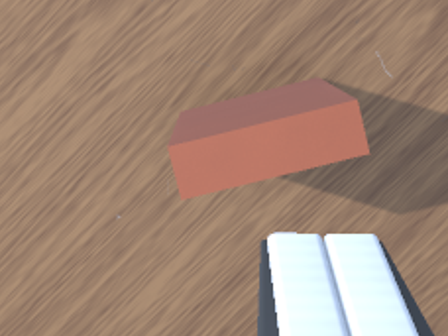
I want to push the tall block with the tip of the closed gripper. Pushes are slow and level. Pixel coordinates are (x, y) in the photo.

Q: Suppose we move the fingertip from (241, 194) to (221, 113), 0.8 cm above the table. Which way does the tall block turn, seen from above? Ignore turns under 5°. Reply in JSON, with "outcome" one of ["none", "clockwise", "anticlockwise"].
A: {"outcome": "clockwise"}
